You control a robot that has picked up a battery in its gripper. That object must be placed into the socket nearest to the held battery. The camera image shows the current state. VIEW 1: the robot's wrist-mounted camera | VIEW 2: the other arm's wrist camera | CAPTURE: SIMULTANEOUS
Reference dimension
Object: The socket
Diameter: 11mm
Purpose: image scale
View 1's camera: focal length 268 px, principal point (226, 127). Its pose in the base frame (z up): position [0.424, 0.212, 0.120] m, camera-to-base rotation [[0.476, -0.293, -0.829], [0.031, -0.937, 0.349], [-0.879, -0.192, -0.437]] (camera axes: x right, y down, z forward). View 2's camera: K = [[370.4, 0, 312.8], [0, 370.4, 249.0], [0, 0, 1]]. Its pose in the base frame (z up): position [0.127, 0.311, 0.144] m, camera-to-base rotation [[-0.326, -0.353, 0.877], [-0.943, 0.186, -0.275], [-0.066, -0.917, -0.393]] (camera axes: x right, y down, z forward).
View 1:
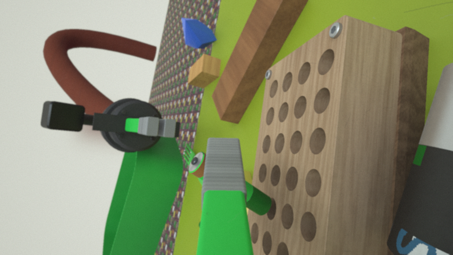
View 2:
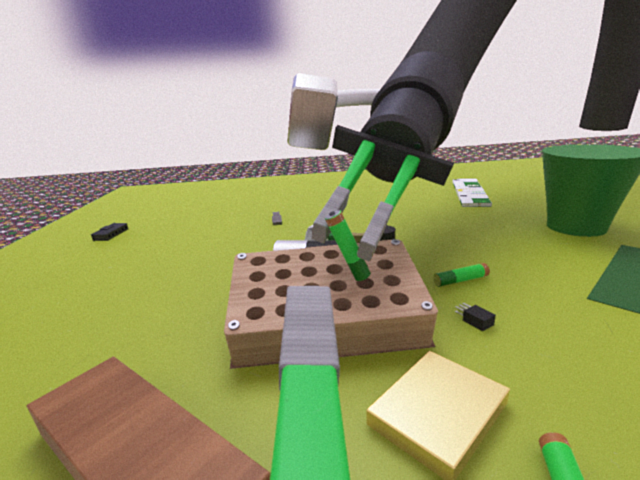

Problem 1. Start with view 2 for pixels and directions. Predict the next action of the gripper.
Tilt the battery's tail end 25° right and 10° to the near side, pivoting on its tip. Move the battery 1.4 mm right and 0.7 mm to the near side. Then slide it straight in.
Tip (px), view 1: (264, 205)
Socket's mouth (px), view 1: (271, 208)
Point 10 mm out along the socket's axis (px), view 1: (252, 206)
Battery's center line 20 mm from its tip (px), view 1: (235, 187)
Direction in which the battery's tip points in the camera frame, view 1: [0.73, 0.55, 0.40]
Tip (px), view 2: (363, 276)
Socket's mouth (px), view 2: (365, 283)
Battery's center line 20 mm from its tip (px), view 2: (349, 249)
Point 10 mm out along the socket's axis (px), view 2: (365, 270)
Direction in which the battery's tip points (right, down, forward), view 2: [0.44, 0.83, 0.33]
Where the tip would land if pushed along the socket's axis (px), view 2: (362, 282)
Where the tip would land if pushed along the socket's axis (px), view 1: (272, 206)

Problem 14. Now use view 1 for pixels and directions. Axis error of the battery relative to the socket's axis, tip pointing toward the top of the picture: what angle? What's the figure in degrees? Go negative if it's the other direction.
-20

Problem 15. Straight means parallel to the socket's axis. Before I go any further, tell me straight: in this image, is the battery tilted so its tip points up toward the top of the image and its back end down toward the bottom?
No

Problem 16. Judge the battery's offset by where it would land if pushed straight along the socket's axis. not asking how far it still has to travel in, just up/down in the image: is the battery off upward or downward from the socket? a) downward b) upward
b
